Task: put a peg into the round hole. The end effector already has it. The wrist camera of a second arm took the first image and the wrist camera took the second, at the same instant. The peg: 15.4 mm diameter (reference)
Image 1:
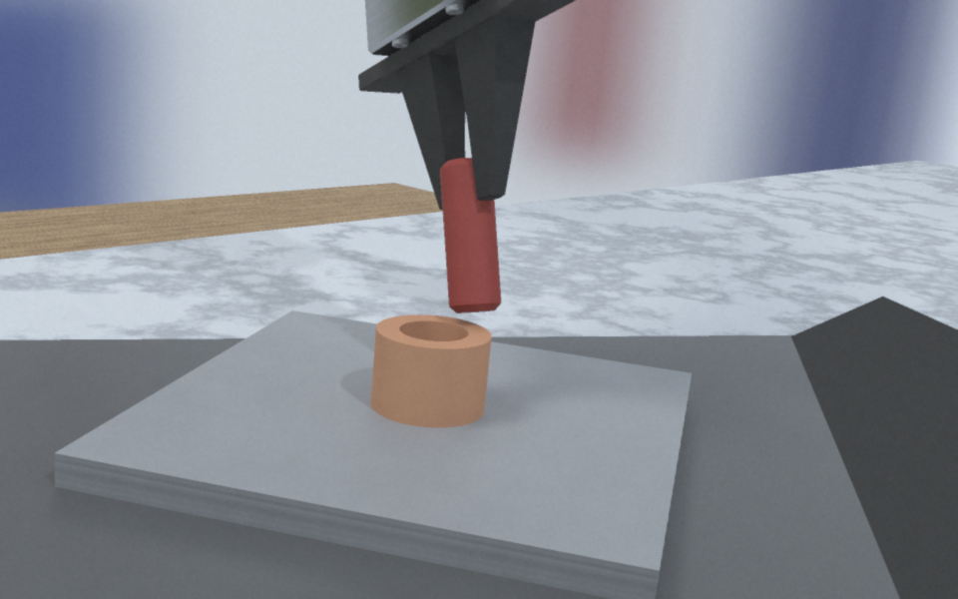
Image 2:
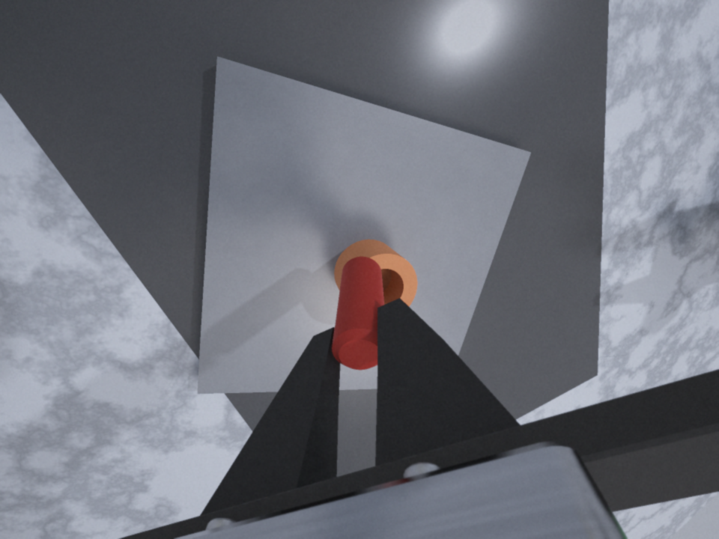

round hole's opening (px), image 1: [434, 331]
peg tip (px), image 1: [475, 311]
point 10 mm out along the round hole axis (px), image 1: [436, 296]
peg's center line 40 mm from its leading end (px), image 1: [466, 175]
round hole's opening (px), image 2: [382, 290]
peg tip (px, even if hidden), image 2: [361, 271]
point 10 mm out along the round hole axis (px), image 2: [391, 300]
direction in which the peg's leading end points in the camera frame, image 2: [0.02, -0.51, 0.86]
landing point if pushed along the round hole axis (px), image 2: [359, 268]
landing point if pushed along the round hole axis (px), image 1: [474, 324]
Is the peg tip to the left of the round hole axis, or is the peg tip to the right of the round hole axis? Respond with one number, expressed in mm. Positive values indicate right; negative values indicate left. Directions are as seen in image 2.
-10.4
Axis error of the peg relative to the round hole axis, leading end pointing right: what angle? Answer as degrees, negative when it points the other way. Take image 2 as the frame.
17
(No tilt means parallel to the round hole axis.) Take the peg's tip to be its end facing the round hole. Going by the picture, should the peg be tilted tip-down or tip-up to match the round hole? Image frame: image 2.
tip-down
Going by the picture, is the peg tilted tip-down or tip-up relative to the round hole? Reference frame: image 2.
tip-up
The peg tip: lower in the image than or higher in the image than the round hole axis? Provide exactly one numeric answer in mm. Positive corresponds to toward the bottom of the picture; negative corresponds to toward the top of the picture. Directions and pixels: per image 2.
-11.2
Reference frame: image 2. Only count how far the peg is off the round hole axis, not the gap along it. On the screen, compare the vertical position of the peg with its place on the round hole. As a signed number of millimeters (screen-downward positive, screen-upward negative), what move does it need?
+11.2 mm
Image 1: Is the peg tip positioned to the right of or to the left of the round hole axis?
right
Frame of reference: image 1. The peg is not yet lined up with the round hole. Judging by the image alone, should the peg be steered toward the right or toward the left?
Toward the left
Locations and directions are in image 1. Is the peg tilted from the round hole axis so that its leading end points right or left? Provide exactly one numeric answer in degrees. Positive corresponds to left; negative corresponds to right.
-9
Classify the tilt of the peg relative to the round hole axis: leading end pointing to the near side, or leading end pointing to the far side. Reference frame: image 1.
near side
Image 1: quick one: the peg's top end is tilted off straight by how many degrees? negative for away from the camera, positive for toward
-17°
